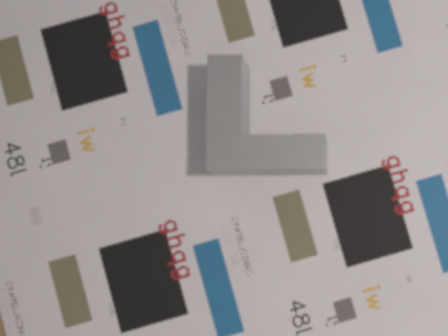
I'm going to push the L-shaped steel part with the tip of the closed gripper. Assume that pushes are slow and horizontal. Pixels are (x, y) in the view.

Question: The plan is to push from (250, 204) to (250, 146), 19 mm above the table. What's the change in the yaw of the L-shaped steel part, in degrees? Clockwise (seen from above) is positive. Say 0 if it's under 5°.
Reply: 0
